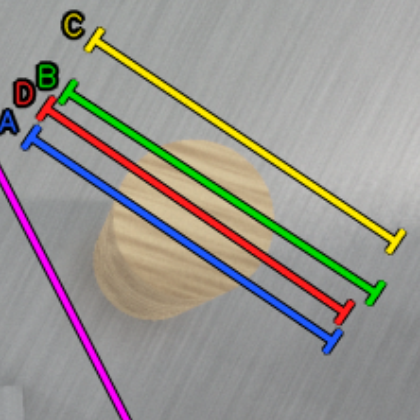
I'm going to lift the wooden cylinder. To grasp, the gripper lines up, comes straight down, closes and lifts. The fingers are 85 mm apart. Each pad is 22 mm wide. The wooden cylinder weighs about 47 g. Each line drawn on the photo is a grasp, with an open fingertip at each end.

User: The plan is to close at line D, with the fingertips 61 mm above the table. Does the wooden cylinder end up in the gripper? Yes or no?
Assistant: Yes
